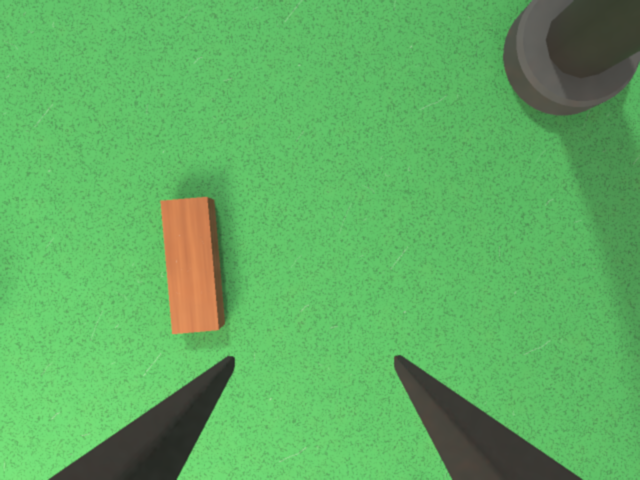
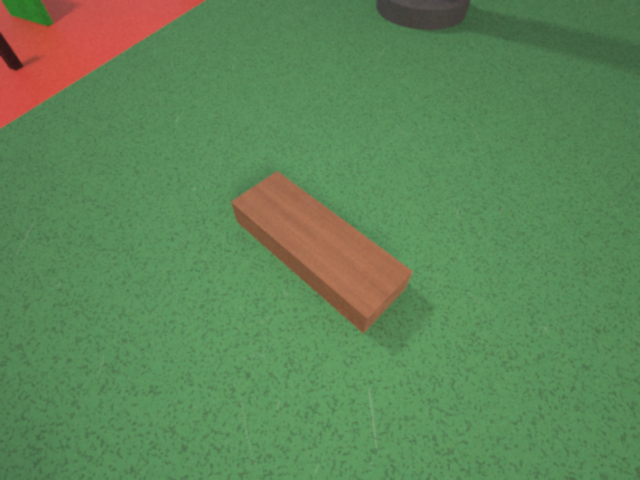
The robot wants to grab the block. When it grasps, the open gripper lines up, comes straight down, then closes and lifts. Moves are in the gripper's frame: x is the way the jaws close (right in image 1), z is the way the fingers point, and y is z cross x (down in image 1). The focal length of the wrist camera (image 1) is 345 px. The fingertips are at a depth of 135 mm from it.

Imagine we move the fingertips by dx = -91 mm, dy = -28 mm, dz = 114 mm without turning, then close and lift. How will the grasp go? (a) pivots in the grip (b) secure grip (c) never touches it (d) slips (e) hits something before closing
b

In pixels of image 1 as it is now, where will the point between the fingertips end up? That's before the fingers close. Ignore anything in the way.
(188, 266)
